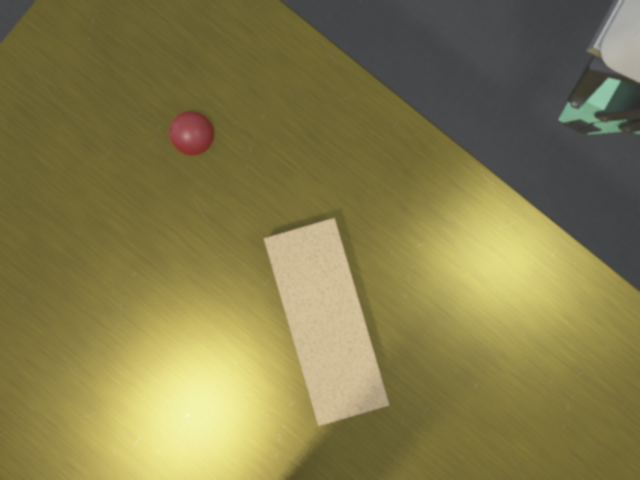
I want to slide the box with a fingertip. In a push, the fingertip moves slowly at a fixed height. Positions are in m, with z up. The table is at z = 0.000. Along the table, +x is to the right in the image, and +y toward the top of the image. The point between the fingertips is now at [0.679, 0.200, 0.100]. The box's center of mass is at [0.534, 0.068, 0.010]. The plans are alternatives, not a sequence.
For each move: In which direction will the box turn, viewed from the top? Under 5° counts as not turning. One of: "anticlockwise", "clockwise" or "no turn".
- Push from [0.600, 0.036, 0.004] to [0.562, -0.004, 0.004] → clockwise
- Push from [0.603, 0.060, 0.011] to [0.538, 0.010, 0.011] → clockwise
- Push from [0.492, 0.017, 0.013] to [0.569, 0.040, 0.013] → anticlockwise
